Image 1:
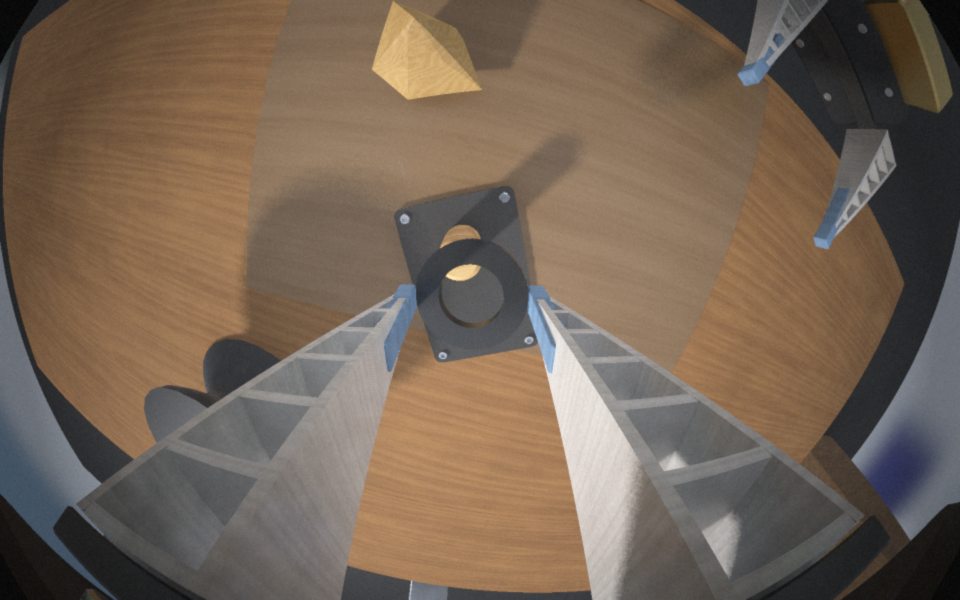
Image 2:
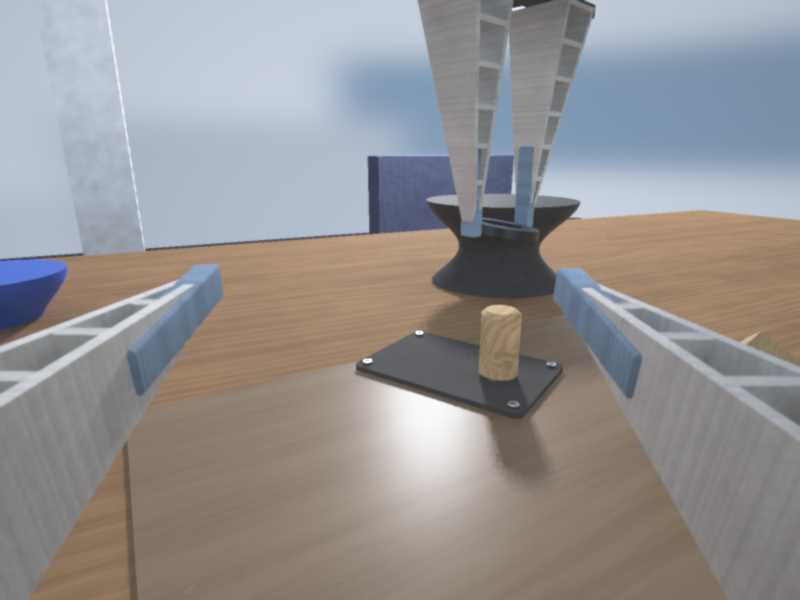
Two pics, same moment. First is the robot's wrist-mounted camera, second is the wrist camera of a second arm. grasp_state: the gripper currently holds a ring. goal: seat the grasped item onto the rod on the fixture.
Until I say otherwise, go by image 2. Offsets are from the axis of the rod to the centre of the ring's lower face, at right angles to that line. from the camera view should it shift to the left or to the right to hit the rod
to the right
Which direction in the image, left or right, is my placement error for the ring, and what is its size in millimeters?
Left, 3.2 mm
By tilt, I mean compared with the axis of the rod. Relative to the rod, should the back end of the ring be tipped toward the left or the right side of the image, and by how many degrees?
Toward the left side, 9 degrees
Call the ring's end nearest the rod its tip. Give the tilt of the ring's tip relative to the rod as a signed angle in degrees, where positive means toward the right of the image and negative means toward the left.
-9°
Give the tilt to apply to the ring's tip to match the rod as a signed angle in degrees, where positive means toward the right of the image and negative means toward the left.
+9°
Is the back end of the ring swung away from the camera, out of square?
Yes
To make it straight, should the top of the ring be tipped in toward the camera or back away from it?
It should be tipped 2 degrees in toward the camera.
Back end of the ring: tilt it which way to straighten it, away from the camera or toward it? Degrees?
Toward the camera, 2°
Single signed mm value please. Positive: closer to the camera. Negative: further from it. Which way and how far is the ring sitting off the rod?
4.8
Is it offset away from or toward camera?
Toward
